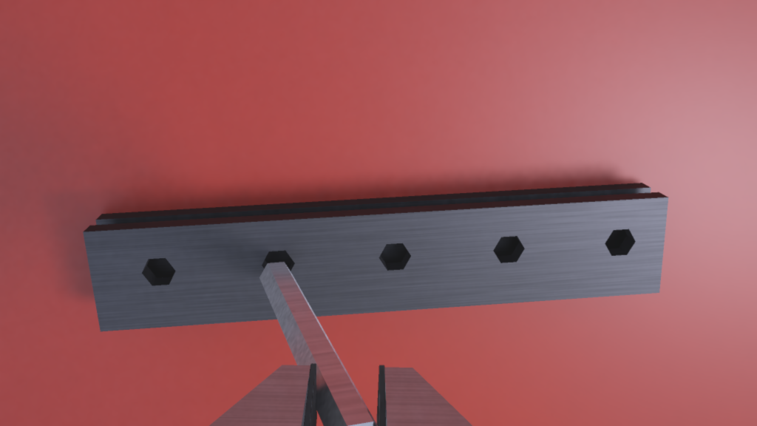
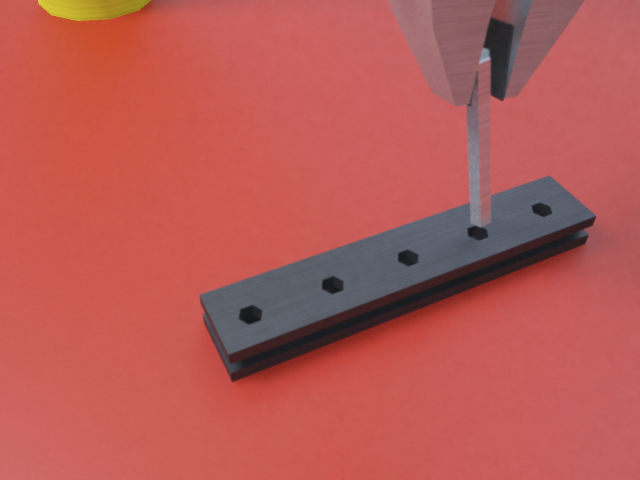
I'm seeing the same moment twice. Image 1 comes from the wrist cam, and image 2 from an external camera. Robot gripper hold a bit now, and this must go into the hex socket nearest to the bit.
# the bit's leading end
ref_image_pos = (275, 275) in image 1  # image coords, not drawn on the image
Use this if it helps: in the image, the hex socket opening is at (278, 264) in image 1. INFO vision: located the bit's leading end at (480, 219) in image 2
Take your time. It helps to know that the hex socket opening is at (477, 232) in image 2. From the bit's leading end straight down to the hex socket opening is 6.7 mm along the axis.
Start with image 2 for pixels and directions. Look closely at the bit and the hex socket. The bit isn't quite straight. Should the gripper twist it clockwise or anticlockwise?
anticlockwise

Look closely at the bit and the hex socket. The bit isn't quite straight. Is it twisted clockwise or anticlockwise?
clockwise

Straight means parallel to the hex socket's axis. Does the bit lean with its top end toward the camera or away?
toward

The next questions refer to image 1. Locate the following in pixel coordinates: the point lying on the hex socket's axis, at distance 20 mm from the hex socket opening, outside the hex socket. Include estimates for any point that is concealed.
(273, 293)

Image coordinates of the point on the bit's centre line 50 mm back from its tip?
(319, 362)

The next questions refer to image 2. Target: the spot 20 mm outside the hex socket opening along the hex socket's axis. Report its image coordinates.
(486, 195)

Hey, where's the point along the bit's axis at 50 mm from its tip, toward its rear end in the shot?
(478, 125)

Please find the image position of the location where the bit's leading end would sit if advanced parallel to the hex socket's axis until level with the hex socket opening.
(477, 231)

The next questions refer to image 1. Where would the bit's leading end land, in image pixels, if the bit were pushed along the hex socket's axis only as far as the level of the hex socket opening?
(277, 266)

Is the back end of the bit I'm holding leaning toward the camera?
Yes.

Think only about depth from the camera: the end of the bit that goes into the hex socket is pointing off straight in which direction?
Away from the camera

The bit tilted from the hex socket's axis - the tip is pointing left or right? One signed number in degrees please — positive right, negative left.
-13

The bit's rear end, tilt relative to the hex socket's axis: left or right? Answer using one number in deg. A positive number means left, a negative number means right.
-13

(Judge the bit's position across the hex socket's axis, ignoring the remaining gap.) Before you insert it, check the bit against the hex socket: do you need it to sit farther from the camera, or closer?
Closer

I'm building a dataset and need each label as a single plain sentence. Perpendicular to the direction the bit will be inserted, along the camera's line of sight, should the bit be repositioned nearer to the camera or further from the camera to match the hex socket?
It should be repositioned nearer to the camera.
